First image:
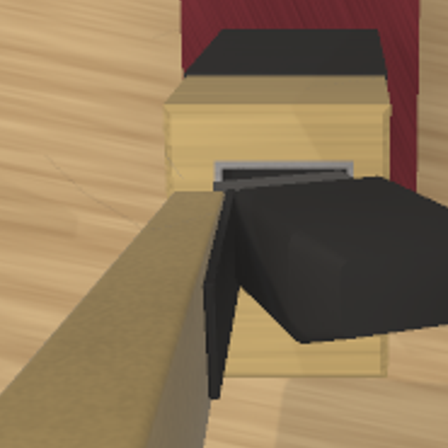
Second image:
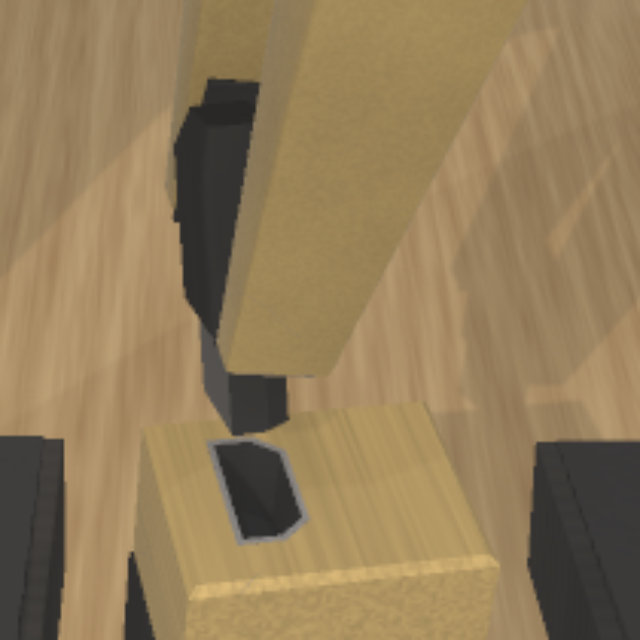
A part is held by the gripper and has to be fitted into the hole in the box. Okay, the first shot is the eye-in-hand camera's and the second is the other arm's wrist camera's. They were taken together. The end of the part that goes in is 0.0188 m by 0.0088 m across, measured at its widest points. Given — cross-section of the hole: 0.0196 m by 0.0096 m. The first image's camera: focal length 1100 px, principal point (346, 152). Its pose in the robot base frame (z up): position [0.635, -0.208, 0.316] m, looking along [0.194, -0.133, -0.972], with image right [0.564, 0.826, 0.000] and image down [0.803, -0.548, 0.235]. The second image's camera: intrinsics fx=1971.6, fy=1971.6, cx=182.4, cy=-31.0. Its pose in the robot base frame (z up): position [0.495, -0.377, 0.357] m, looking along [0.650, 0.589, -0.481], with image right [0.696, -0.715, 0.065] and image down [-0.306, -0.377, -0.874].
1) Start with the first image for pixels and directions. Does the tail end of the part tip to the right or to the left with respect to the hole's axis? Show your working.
Tip at (277, 206)
30 mm back along its center line: (357, 260)
If it were straight, that would be at (262, 280)
The difference has a component of 89.8 px to the right
At about 8.61 px/mm, that's 89.8 / 8.61 = 10.4 mm
Its tail end leans asin(10.4 / 30) = 20° that way, so its tip points to the left
Final answer: Right
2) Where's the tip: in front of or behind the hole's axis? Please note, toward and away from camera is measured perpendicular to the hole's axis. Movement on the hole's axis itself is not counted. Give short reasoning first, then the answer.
The first image: tip at (277, 206), hole at (284, 197)
The second image: tip at (247, 409), hole at (259, 487)
Let g be the gap along the axis, d the offset away from the first image's camera, and s the offset to the right in the first image
s ≈ -0.7 mm
In the first image it looks 1.5 mm out along the axis: 0.28 g + 0.96 d + 0.01 s = 1.5
In the second image it looks 10.6 mm out along the axis: 0.73 g + 0.07 d + 0.68 s = 10.6
Solving: g = 15.5 mm, d = -2.9 mm
Final answer: In front
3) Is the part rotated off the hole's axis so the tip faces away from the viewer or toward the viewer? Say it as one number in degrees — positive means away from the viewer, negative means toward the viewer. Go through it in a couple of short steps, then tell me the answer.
Tip at (277, 206)
30 mm back along its center line: (357, 260)
If it were straight, that would be at (262, 280)
The difference has a component of 32.1 px toward the viewer
At about 8.16 px/mm, that's 32.1 / 8.16 = 3.9 mm
Its tail end leans asin(3.9 / 30) = 7° that way, so its tip points away from the viewer
Final answer: +7
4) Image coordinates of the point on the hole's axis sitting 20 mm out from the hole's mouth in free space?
(276, 237)
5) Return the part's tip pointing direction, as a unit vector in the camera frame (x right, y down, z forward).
[-0.37, -0.16, 0.92]
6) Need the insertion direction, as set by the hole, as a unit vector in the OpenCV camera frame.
[0.00, -0.24, 0.97]
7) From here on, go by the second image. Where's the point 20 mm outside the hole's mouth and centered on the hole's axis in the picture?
(271, 382)
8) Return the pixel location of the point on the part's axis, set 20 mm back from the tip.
(238, 274)
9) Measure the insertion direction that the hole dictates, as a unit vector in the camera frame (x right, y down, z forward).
[-0.06, 0.87, 0.48]
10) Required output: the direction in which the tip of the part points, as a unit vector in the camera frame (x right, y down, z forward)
[0.07, 0.99, 0.14]
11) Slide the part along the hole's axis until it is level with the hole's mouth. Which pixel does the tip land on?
(239, 490)
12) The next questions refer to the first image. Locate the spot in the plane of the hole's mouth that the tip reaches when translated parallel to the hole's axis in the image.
(283, 178)
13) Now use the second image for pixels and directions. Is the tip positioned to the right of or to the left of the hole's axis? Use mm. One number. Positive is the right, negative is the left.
-2.9
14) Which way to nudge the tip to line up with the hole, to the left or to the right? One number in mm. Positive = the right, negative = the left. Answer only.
+2.9
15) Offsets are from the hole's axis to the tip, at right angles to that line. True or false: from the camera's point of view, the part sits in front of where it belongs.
True
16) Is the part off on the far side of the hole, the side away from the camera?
No
